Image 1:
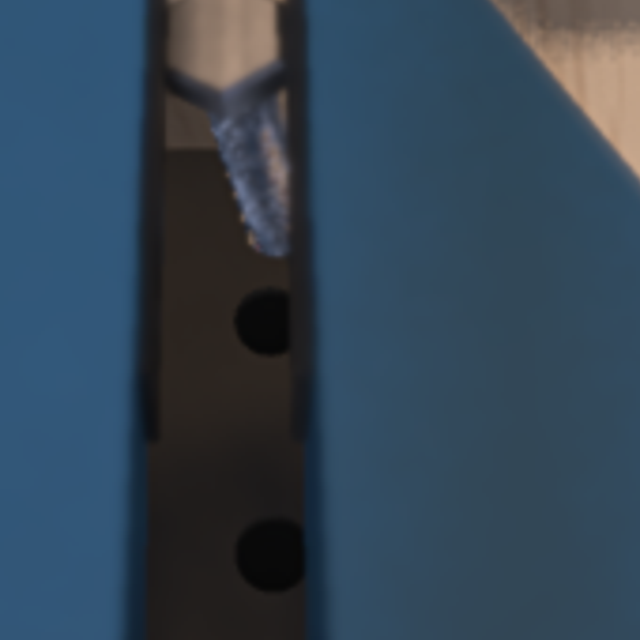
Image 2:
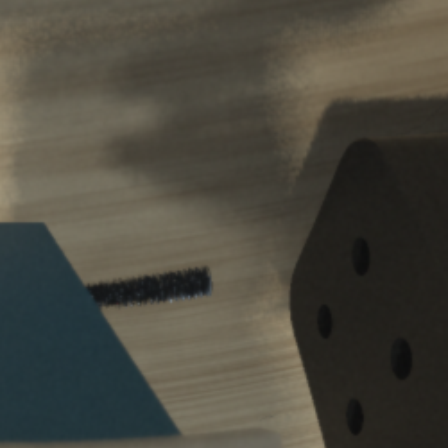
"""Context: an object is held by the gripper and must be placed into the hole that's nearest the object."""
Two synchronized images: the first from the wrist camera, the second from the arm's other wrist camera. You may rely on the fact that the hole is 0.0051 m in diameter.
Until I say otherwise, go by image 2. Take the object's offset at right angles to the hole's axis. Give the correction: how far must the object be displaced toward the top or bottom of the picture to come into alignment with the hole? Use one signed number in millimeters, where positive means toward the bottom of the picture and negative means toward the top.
-1.4 mm
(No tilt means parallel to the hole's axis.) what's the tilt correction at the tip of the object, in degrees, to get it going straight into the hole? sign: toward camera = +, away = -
-6.1°
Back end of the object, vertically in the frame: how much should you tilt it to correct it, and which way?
4.8°, up
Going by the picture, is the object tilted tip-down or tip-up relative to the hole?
tip-up
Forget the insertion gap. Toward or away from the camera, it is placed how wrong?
Too much toward the camera
